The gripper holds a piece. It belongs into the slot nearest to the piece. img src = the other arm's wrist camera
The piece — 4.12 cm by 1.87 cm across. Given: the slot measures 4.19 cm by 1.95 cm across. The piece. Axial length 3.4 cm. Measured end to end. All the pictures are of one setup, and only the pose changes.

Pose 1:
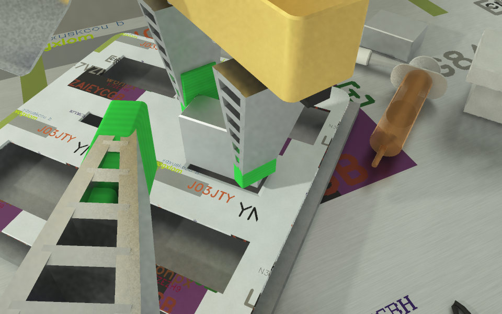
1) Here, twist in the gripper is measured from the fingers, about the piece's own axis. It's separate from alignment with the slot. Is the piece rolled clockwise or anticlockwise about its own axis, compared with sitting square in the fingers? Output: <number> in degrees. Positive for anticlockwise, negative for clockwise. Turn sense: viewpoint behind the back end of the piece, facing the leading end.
+31
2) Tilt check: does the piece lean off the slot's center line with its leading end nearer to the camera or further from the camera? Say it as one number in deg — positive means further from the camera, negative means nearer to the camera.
0
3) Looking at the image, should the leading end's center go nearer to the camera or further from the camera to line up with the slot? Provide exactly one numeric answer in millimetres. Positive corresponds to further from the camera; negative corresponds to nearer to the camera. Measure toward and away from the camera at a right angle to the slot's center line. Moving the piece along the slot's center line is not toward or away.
+0.2

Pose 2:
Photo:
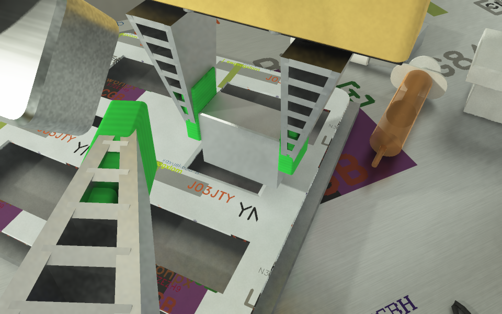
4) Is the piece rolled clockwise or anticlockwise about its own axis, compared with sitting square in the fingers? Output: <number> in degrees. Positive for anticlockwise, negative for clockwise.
0
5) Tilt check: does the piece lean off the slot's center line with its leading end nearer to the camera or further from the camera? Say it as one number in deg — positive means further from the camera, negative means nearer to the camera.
0
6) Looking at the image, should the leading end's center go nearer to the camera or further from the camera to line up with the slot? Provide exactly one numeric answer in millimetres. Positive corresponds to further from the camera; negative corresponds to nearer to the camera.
+4.3

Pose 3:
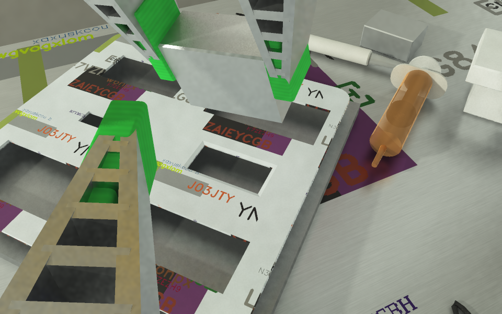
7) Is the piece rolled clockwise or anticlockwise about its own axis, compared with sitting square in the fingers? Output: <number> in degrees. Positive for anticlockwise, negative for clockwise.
0
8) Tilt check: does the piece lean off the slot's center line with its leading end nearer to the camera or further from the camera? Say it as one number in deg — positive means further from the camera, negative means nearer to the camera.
+9
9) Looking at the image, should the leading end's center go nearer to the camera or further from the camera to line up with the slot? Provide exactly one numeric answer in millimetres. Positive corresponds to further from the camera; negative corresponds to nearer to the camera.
+14.5
